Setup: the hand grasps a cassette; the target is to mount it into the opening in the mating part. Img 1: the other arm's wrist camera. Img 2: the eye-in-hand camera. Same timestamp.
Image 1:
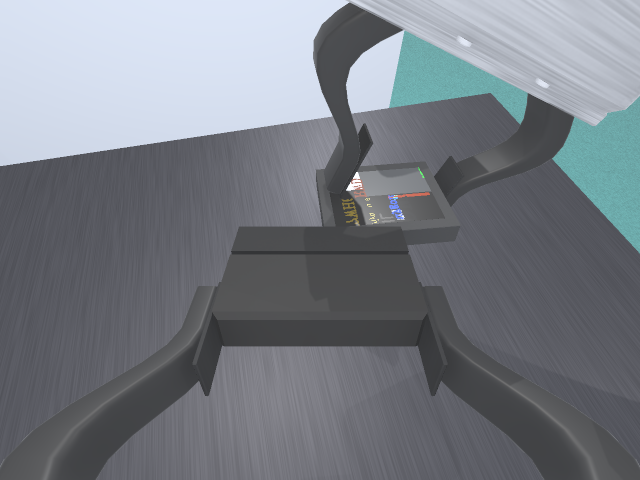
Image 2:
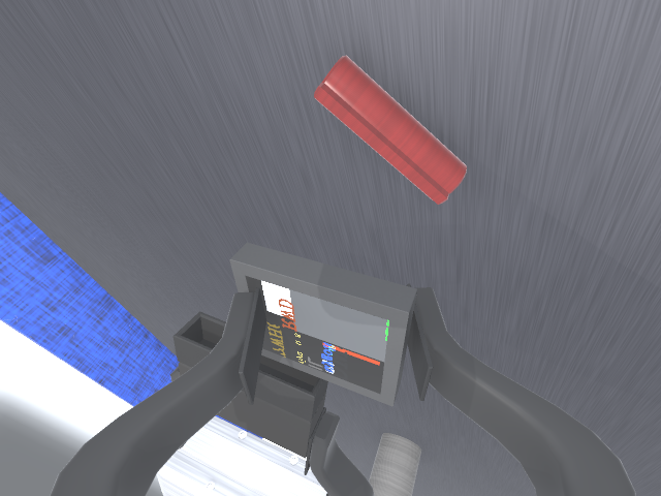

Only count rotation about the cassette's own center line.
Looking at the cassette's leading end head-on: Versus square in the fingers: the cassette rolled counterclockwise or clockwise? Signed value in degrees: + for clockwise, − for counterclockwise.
-25

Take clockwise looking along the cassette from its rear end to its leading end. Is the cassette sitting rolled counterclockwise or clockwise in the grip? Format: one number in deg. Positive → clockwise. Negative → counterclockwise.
25

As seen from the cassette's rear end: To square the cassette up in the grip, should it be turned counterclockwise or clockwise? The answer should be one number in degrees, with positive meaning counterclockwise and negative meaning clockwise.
25

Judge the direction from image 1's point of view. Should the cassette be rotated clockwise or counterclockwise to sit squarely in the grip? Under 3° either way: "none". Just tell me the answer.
Clockwise
